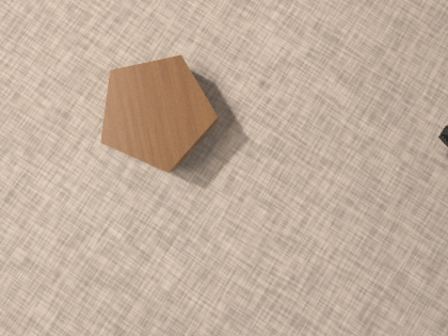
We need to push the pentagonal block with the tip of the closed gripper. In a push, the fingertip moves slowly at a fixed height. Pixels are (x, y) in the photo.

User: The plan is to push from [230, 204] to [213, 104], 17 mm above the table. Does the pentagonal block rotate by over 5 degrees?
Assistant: Yes
